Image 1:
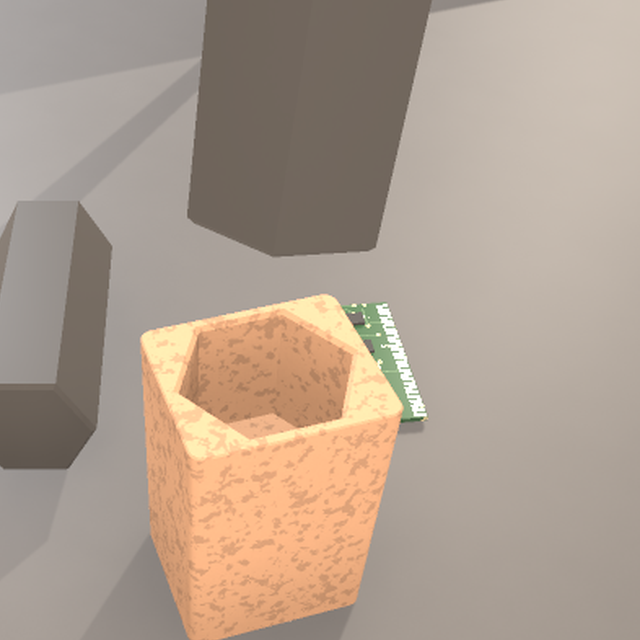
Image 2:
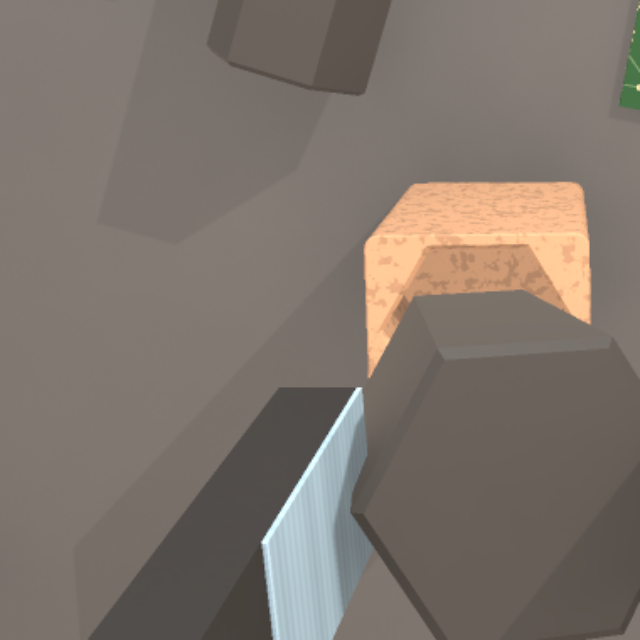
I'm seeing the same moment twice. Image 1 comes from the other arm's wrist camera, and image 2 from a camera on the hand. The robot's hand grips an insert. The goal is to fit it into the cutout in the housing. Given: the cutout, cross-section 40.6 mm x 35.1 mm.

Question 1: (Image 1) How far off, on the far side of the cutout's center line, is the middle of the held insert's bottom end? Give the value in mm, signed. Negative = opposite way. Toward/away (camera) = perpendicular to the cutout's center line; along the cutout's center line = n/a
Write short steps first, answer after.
Image 1: tip at (285, 218), cutout at (267, 370)
Image 2: tip at (471, 385), cutout at (479, 329)
Let g be the gap along the axis, d the offset away from image 1's camera, and s the offset to the right in image 1
s ≈ 1.0 mm
In image 1 it looks 28.0 mm out along the axis: 0.74 g + 0.67 d = 28.0
In image 2 it looks 10.2 mm out along the axis: 0.28 g - 0.95 d + 0.15 s = 10.2
Solving: g = 37.4 mm, d = 0.5 mm
Final answer: 0.5
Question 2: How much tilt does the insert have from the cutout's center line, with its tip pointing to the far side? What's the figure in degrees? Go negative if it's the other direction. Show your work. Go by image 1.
If it were straight, the insert would be seen about 56° from end-on
It's seen about 69° from end-on
Its back end leans 69 - 56 = 13° to the far side, so its tip points to the near side
Final answer: -13
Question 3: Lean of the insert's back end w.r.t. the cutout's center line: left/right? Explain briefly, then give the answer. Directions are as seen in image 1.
Tip at (285, 218)
30 mm back along its center line: (314, 40)
If it were straight, that would be at (300, 55)
The difference has a component of 12.7 px right
At about 6.11 px/mm, that's 12.7 / 6.11 = 2.1 mm
Its back end leans asin(2.1 / 30) = 4° that way, so its tip points left
Final answer: right
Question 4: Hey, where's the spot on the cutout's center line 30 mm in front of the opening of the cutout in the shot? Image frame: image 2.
(468, 373)
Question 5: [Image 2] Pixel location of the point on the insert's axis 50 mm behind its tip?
(499, 434)
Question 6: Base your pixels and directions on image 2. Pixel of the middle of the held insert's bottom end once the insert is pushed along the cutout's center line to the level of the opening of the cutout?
(484, 329)
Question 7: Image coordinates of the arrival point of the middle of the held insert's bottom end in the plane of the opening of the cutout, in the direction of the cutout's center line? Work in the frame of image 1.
(272, 369)
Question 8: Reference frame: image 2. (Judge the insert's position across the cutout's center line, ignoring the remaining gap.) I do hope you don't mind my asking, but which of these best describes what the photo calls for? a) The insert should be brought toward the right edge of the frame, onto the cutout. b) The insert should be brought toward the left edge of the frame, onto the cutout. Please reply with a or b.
b
